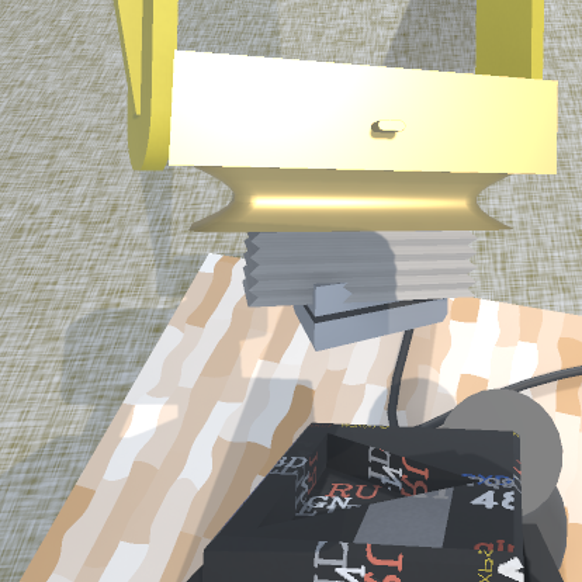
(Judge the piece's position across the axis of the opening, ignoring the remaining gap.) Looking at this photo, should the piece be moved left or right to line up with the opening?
It should be moved right.
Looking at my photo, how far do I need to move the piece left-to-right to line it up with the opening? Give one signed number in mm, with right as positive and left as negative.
+2 mm
